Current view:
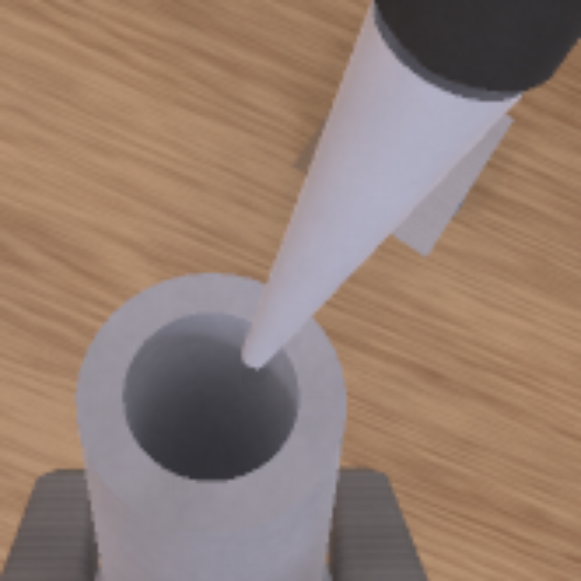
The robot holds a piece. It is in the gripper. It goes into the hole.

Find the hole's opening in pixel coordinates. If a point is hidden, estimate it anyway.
(211, 392)
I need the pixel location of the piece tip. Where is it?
(254, 355)
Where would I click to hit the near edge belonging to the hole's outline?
(208, 481)
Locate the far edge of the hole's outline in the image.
(213, 312)
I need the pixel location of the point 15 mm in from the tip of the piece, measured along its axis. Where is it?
(373, 164)
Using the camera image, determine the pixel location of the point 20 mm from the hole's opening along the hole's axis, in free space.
(208, 154)
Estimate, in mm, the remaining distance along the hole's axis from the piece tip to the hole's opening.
5.5 mm
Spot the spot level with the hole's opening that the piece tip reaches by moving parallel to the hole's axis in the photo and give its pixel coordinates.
(252, 410)
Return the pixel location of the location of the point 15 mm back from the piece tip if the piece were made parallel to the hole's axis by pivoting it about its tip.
(261, 165)
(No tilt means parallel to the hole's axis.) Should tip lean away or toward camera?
away
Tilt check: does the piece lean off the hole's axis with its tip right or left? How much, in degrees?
17° left
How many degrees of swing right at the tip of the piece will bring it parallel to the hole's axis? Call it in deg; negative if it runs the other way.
17
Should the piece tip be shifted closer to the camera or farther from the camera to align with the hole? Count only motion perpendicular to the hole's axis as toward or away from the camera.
farther
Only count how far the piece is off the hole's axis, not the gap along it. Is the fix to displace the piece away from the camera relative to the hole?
Yes
